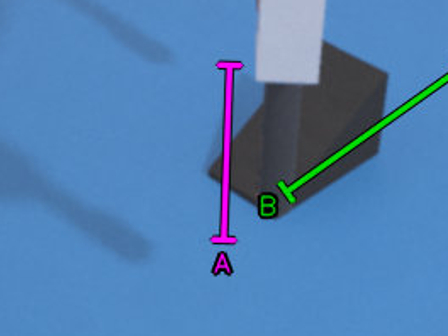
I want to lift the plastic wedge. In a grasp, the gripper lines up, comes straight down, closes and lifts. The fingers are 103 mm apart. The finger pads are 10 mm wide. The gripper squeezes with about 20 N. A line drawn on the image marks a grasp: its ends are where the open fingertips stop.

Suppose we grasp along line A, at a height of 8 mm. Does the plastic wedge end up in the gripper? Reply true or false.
false
